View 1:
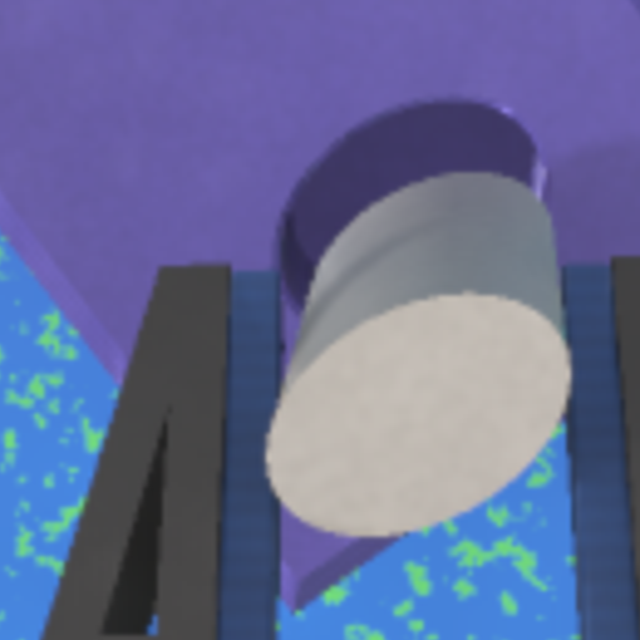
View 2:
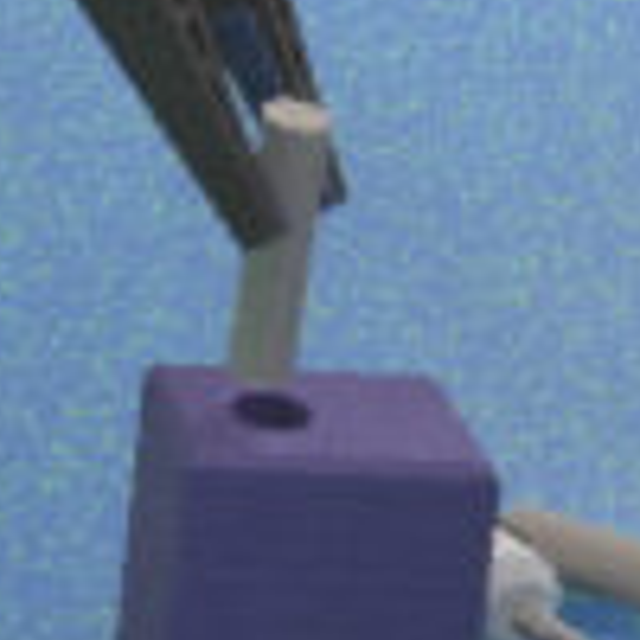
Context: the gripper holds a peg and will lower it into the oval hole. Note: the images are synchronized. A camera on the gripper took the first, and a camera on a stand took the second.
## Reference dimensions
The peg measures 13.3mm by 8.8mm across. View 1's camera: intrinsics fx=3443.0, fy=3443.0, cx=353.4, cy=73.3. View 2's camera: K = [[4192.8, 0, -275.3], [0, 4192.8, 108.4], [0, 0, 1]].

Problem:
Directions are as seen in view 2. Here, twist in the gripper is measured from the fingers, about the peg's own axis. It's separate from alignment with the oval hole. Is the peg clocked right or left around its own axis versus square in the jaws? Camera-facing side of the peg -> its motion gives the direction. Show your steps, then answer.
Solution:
Across its tip, its midline runs from (226, 366) to (292, 374)
Square in the fingers, that would run from (229, 361) to (289, 379)
So it's rolled about 28° right
So: Right
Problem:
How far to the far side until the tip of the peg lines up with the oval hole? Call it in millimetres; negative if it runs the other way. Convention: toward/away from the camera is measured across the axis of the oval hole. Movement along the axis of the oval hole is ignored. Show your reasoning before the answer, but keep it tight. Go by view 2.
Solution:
Tip at (259, 370), oval hole at (270, 410)
Gap along the axis ≈ 5.4 mm
Pushed straight in, it lands at (255, 409)
Its miss has a component of 0.8 px to the near side
Scale that way ≈ 2.55 px/mm
Offset = 0.8 / 2.55 = 0.3 mm
So: 0.3
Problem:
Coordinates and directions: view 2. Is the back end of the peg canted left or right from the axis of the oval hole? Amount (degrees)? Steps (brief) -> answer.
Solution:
Tip at (259, 370)
30 mm back along its center line: (291, 153)
If it were straight, that would be at (284, 151)
The difference has a component of 7.5 px right
At about 7.82 px/mm, that's 7.5 / 7.82 = 1.0 mm
Its back end leans asin(1.0 / 30) = 2° that way, so its tip points left
So: 2° right
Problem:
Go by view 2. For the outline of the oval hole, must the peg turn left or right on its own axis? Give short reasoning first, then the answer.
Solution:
Across its tip, its midline runs from (226, 366) to (292, 374)
Matched to the oval hole, that would run from (226, 368) to (292, 373)
So it's rolled about 7° left
So: Right
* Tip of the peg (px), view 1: (431, 270)
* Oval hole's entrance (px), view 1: (411, 219)
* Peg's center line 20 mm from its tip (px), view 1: (424, 345)
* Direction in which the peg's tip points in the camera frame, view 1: [0.04, -0.11, 0.99]
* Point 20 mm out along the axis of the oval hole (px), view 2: (286, 265)
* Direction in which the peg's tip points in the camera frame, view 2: [-0.10, 0.95, 0.28]
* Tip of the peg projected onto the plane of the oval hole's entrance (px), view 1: (431, 249)
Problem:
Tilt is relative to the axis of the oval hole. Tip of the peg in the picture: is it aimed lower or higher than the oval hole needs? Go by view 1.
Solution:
lower
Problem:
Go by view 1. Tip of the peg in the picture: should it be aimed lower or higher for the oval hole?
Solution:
higher
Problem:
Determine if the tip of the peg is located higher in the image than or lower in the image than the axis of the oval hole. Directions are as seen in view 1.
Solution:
Lower
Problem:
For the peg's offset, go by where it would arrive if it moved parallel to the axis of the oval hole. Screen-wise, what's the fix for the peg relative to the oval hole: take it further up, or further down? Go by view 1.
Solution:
Take it further up on the screen.
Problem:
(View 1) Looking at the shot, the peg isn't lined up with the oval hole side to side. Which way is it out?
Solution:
Right
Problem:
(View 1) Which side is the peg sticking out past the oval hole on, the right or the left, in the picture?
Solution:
right
